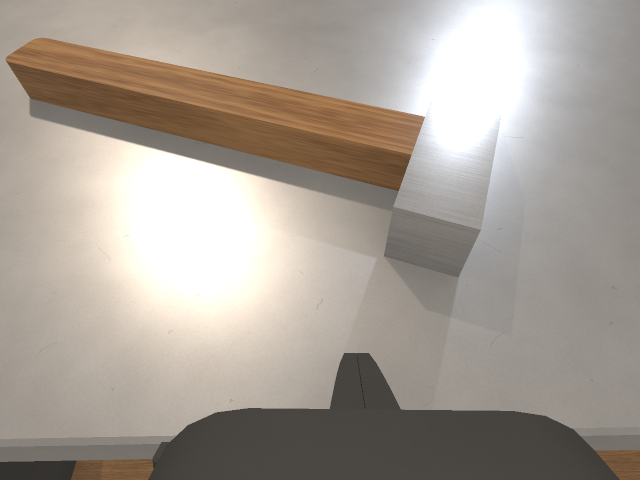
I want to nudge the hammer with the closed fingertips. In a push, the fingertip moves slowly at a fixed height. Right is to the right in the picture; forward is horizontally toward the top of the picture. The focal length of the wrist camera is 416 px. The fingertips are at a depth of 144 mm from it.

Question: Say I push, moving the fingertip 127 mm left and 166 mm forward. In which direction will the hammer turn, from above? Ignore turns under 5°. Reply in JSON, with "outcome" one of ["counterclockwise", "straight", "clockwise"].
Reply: {"outcome": "clockwise"}
